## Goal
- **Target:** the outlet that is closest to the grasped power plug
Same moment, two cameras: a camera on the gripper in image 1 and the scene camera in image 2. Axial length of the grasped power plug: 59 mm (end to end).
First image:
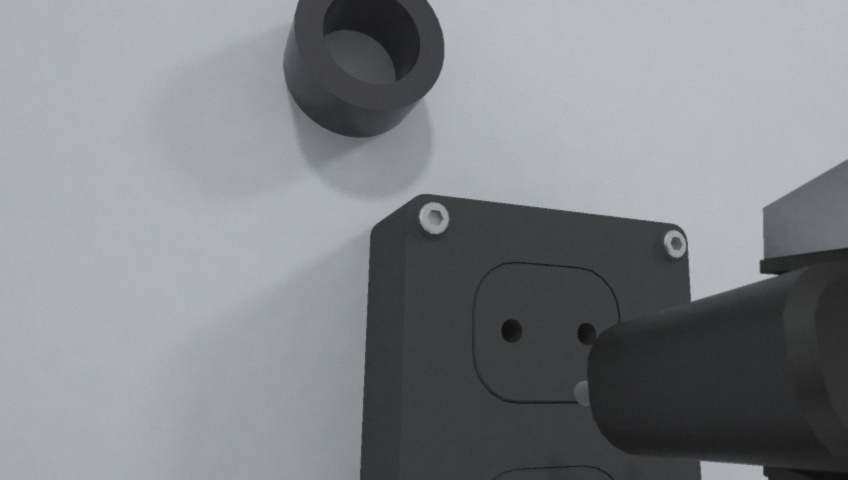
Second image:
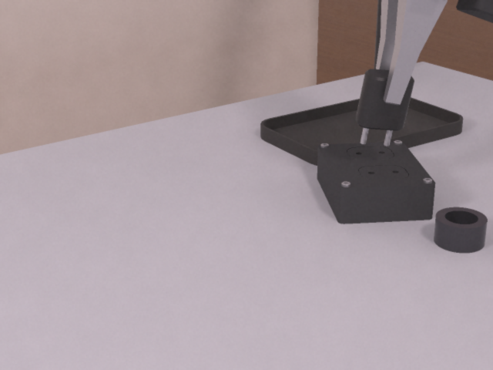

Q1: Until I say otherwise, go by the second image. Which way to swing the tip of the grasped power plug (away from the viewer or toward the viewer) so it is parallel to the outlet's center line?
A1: toward

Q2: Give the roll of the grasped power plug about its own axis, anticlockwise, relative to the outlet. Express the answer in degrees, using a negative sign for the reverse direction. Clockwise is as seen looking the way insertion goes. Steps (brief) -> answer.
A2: Across its tip, its midline runs from (360, 143) to (389, 145)
Matched to the outlet, that would run from (360, 143) to (388, 145)
So it's rolled about 0°
=> 0

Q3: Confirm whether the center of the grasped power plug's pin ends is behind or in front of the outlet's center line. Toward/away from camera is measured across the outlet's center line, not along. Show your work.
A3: The second image: tip at (374, 144), outlet at (383, 172)
The first image: tip at (629, 394), outlet at (550, 332)
Let g be the gap along the axis, d the offset away from the second image's camera, and s the offset to the right in the second image
s ≈ -8.1 mm
In the second image it looks 21.4 mm out along the axis: 0.93 g + 0.37 d = 21.4
In the first image it looks 12.1 mm across the axis (down is positive): 0.94 d - 0.33 s = 12.1
Solving: g = 19.0 mm, d = 10.0 mm
=> behind

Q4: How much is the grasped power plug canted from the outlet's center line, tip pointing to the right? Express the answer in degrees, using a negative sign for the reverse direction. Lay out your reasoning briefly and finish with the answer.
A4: Tip at (374, 144)
30 mm back along its center line: (382, 109)
If it were straight, that would be at (376, 107)
The difference has a component of 5.8 px to the right
At about 1.32 px/mm, that's 5.8 / 1.32 = 4.4 mm
Its tail end leans asin(4.4 / 30) = 8° that way, so its tip points to the left
=> -8

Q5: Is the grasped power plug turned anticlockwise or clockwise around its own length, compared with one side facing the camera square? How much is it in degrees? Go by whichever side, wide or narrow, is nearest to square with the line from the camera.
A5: anticlockwise, 18°
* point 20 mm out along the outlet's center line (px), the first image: (607, 330)
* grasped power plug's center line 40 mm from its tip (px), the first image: (803, 377)
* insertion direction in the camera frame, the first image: [-0.35, 0.17, 0.92]
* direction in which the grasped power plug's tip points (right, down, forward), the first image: [-0.23, 0.29, 0.93]
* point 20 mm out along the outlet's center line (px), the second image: (385, 148)
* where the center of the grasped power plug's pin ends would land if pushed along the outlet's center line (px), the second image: (373, 167)
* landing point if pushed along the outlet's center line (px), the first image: (571, 387)

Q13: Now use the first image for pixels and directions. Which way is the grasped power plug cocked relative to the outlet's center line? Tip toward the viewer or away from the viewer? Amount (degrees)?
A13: away, 7°

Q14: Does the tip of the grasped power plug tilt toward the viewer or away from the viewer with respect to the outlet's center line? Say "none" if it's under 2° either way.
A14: away
